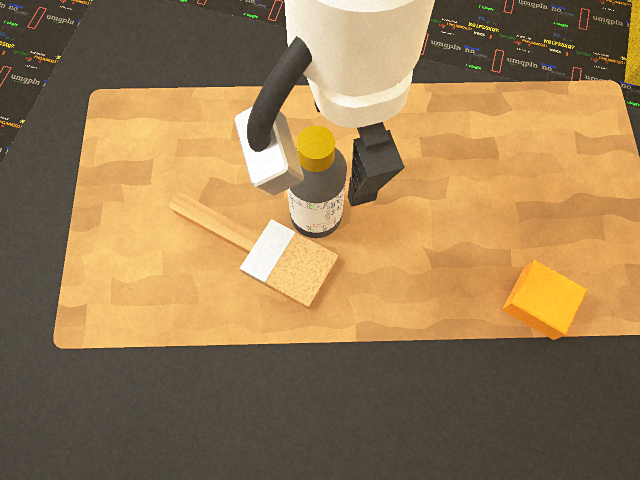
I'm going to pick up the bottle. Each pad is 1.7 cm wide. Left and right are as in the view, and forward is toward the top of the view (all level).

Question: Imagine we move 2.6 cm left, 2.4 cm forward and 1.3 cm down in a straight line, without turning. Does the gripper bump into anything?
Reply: Yes
